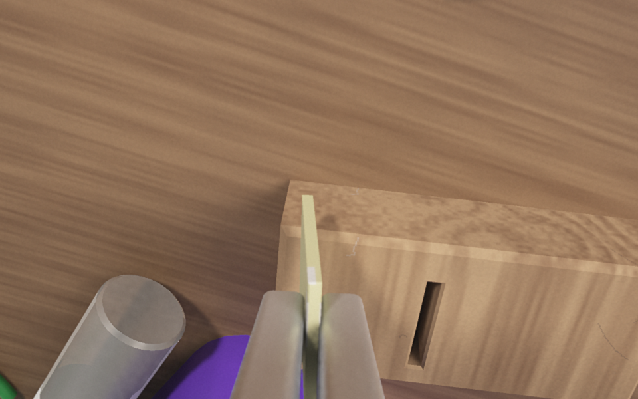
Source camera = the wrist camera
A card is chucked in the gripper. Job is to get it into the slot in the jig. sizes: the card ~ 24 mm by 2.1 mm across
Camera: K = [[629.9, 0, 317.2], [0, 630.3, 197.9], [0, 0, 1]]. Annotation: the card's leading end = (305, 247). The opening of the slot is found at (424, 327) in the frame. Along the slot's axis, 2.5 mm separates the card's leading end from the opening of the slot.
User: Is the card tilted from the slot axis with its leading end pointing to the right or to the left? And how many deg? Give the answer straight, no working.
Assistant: left, 7 degrees
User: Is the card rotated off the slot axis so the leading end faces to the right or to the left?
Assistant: left
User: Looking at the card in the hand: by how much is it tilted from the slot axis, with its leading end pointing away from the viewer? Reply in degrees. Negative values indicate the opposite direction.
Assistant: 6
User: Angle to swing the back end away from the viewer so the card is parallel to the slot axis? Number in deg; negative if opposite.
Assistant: 6
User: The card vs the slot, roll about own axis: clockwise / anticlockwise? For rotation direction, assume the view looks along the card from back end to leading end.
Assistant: anticlockwise
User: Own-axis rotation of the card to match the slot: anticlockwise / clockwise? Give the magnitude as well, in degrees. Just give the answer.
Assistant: clockwise, 3 degrees
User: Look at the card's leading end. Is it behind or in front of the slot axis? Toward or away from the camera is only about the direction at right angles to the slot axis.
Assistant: in front
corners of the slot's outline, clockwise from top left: (427, 283), (442, 285), (421, 368), (407, 366)
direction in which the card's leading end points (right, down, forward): [-0.05, -0.42, 0.90]
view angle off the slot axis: 43 degrees
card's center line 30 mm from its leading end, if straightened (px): (290, 353)
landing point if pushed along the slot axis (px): (306, 240)
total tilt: 9 degrees
